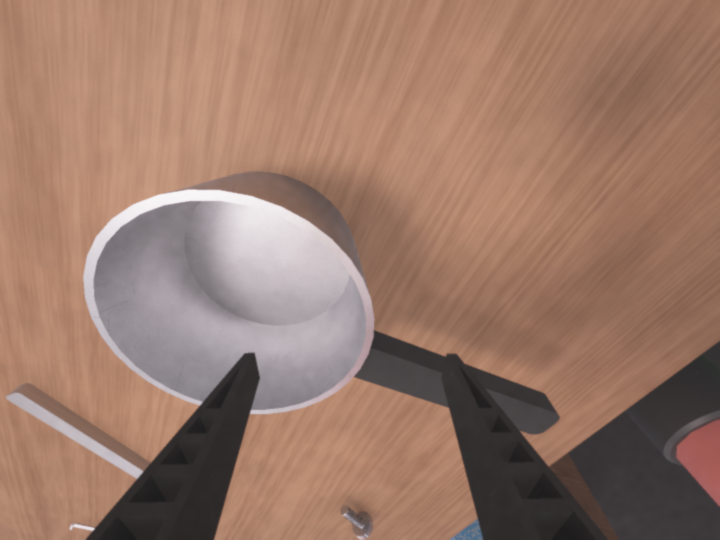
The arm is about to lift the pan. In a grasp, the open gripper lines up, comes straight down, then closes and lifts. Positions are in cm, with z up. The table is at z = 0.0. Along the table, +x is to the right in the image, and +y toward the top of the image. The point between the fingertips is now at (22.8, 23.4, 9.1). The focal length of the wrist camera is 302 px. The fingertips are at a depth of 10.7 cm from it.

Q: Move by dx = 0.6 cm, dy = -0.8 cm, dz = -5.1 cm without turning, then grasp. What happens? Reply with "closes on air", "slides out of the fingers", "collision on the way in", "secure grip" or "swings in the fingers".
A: secure grip
